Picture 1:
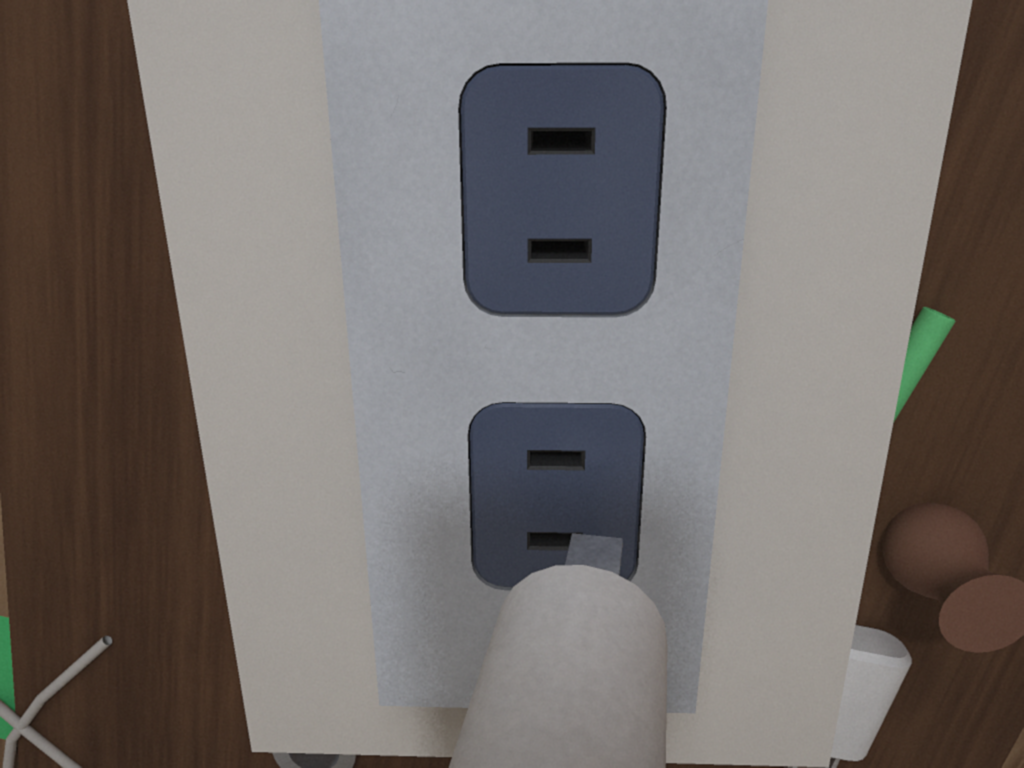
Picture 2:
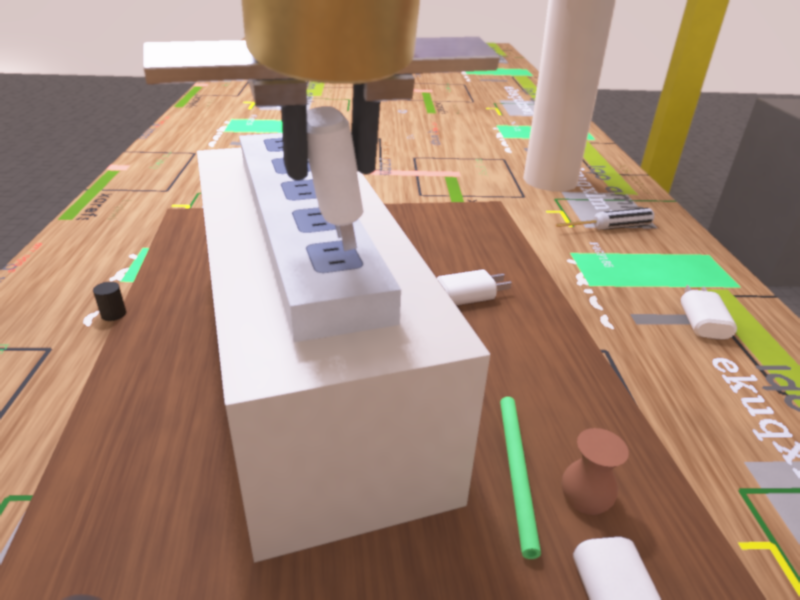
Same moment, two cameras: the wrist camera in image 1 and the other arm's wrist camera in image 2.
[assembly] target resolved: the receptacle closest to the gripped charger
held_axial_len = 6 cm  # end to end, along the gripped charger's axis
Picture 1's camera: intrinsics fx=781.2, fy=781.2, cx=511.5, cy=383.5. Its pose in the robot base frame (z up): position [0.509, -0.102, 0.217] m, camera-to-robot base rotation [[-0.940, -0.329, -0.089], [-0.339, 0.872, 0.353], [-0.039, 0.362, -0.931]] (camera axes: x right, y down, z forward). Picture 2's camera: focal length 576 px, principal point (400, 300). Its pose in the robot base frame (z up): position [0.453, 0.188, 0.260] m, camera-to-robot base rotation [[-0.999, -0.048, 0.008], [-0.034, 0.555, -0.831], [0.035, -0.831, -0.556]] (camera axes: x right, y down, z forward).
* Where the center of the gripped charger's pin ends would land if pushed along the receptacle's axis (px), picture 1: (591, 541)
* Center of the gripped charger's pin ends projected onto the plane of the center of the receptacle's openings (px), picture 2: (347, 260)
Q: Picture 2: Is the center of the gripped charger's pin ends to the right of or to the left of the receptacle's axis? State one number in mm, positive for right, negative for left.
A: 6.4
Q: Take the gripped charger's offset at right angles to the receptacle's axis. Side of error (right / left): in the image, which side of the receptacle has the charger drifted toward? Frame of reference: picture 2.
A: Right
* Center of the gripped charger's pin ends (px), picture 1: (595, 581)
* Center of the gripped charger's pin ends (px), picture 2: (347, 242)
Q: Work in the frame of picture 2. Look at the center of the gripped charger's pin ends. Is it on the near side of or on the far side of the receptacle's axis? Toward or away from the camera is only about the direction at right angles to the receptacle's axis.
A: Near side
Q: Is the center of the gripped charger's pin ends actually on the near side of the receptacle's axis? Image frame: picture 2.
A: Yes
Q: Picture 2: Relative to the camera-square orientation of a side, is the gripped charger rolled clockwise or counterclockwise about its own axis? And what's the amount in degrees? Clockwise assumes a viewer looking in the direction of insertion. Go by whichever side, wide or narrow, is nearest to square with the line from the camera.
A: Counterclockwise, 9°
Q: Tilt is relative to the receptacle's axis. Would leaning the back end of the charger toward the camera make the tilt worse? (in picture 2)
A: Yes
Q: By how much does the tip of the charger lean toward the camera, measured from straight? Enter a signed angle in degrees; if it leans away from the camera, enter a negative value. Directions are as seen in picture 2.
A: -2°
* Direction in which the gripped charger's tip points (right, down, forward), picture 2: [0.11, 0.80, 0.60]
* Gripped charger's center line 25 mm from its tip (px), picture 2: (337, 194)
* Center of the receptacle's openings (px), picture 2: (334, 255)
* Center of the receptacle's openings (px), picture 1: (555, 501)
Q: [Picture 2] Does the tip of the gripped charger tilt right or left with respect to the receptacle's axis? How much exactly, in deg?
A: Right, 9°
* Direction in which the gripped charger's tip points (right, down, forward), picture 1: [0.19, -0.36, 0.91]
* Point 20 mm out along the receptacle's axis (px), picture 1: (557, 590)
